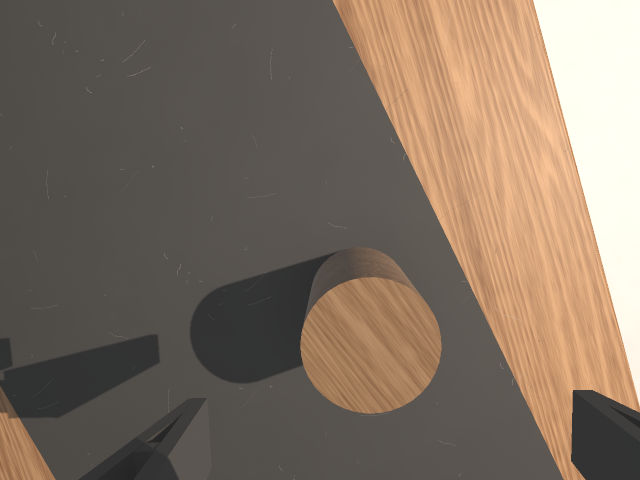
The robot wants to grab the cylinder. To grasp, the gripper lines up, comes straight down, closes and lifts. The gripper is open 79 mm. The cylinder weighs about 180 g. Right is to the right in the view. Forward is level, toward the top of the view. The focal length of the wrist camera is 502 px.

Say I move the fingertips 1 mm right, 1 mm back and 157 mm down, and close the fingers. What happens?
It's held firmly, and lifts cleanly.

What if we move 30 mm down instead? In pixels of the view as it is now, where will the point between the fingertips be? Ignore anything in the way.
[377, 376]

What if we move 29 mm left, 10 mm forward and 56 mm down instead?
[282, 316]
